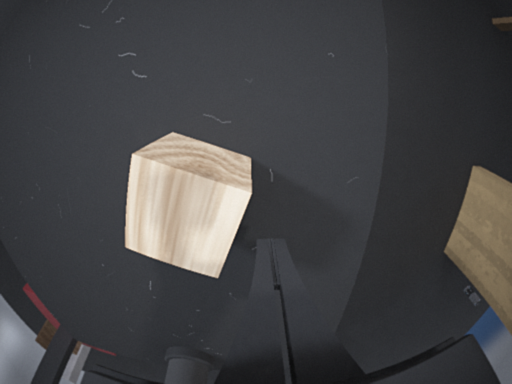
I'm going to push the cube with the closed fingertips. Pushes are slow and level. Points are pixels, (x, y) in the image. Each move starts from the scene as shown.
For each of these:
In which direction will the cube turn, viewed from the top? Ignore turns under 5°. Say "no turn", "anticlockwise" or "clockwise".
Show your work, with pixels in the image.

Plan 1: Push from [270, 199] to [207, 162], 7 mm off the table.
Center of mass: [190, 199]
Looking along the push, its line passes 19 mm right of the center of mass.
Pushing on the right turns it counterclockwise.
Answer: anticlockwise

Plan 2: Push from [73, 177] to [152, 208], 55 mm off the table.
Center of mass: [190, 199]
The line of the push goes through the center of mass.
That leaves almost no lever to turn it.
Answer: no turn

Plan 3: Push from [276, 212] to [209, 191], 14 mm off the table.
Center of mass: [190, 199]
Looking along the push, its line passes 1 mm right of the center of mass.
That leaves almost no lever to turn it.
Answer: no turn
